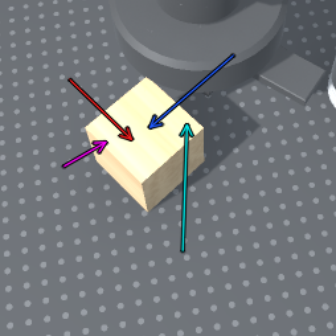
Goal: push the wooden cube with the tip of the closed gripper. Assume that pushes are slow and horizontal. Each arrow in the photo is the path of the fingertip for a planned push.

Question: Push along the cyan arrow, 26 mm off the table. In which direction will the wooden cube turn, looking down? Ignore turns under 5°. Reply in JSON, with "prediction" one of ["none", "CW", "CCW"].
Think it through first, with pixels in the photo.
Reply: The push goes from (182, 250) to (187, 124).
In the photo, it goes mostly up.
The center of mass is at (147, 145). Projected to the push's height, it's at (146, 141).
The push's line passes right of the center of mass.
Pushing up, right of the center of mass, turns it counterclockwise.
Answer: {"prediction": "CCW"}
